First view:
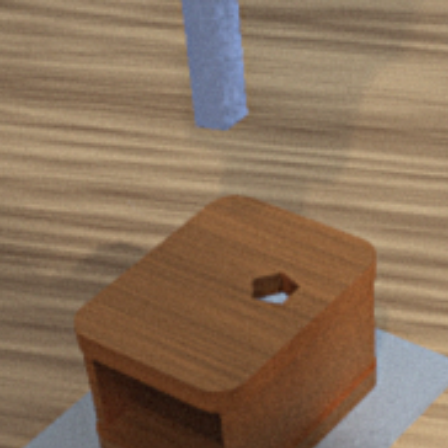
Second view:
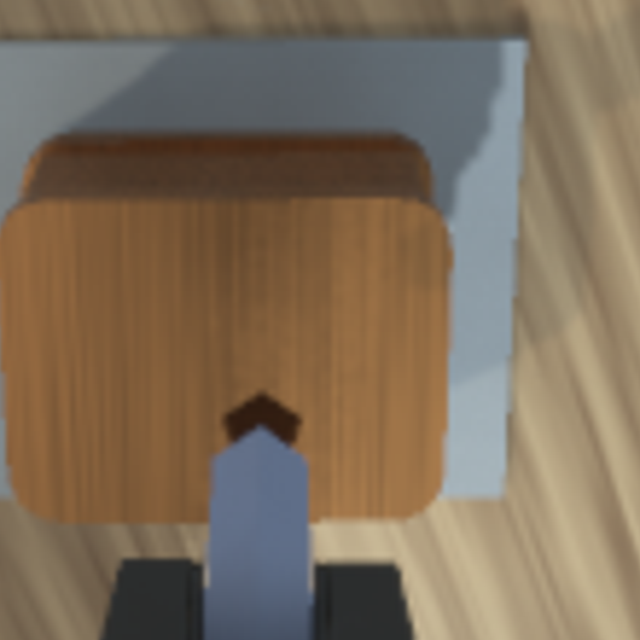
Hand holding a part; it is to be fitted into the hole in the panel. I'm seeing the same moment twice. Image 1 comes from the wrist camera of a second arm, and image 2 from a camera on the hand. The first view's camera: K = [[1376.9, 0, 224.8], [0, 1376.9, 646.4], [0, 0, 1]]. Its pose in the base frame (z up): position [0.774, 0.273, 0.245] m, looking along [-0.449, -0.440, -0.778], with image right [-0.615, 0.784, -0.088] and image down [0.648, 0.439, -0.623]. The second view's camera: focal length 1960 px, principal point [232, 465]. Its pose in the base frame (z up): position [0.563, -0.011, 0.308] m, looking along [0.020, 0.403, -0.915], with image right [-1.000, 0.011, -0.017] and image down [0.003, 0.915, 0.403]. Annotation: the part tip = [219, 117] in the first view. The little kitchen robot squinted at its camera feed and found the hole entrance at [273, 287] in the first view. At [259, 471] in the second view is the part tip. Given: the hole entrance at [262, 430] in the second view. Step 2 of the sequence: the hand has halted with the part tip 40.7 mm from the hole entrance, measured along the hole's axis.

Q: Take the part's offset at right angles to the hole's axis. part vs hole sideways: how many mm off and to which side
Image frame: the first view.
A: 8.9 mm, left

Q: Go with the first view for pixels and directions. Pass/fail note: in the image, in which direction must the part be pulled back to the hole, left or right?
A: Right
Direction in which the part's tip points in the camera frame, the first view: [0.09, 0.62, 0.78]
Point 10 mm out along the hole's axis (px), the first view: [270, 252]
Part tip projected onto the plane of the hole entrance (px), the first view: [234, 272]

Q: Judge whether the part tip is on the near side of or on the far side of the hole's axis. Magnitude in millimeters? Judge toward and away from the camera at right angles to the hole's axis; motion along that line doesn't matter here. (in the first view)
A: 7.4 mm to the far side
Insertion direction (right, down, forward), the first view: [0.09, 0.62, 0.78]
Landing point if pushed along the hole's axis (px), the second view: [261, 356]
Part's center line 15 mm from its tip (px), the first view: [212, 51]
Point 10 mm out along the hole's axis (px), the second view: [262, 457]
